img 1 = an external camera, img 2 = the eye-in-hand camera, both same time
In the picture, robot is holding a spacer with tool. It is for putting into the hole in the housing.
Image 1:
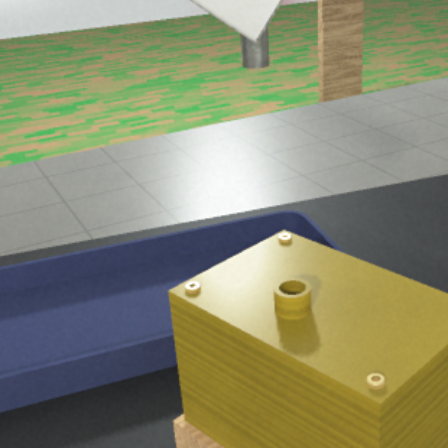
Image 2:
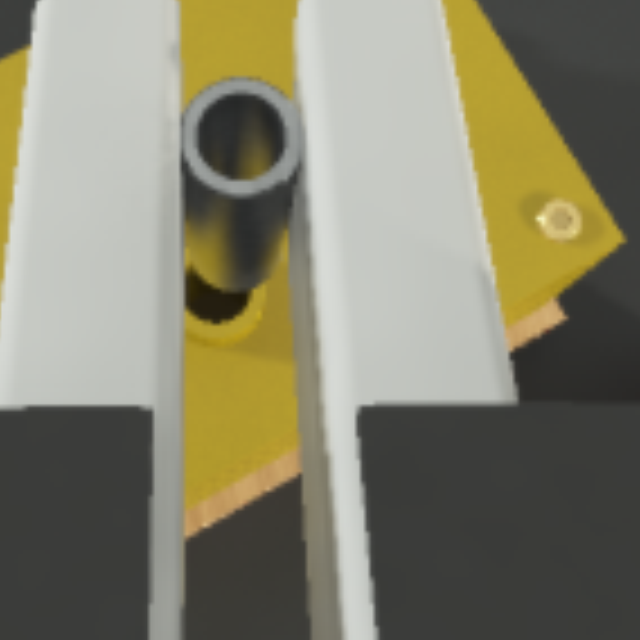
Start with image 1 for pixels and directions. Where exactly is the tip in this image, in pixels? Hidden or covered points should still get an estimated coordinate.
(255, 65)
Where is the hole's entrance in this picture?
(292, 287)
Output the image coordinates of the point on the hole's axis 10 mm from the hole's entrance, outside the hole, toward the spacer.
(291, 257)
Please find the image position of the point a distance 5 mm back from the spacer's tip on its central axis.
(254, 44)
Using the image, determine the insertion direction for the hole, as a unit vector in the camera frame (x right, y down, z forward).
[0.02, 0.89, 0.45]
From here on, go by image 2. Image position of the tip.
(235, 244)
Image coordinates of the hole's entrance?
(215, 287)
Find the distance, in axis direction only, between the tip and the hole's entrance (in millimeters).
66 mm
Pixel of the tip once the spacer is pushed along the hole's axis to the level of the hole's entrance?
(225, 359)
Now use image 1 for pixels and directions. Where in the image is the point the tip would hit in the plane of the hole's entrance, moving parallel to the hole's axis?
(267, 294)
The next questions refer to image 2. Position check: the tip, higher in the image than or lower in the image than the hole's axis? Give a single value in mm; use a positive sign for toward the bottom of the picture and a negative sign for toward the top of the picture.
+8
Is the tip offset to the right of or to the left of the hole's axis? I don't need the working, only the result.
Right
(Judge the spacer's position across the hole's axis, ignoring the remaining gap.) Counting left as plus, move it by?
1 mm
